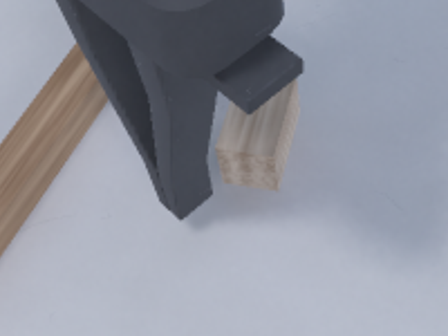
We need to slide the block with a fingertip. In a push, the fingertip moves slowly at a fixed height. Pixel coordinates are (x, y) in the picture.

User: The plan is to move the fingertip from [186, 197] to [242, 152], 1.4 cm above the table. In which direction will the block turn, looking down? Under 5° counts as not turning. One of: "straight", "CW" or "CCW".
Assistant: straight
